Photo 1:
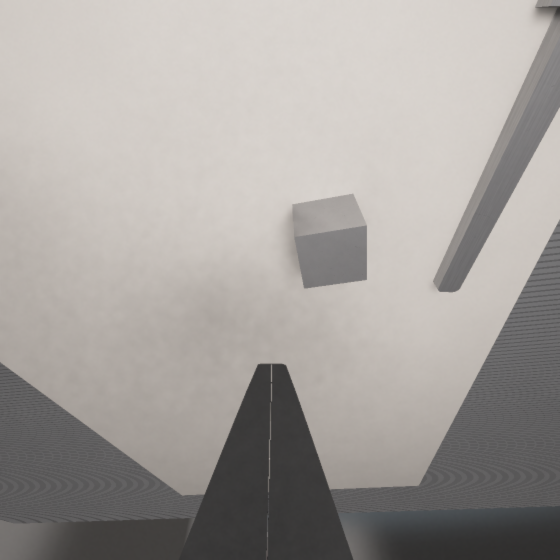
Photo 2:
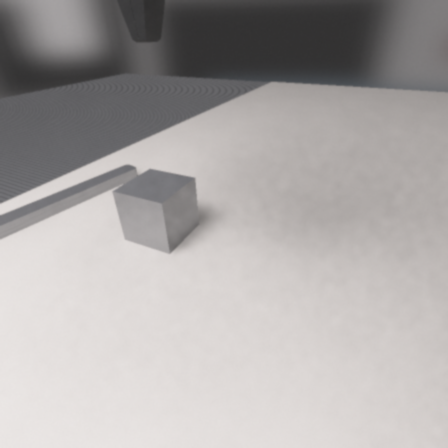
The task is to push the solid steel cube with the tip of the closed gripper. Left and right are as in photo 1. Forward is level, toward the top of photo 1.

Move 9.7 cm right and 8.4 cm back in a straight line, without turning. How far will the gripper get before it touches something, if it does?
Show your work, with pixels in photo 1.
Path of the gripper's tip: (271, 368) to (430, 444)
Height above the table: 16.1 cm to 16.1 cm
Nothing is in the way.
Answer: All the way
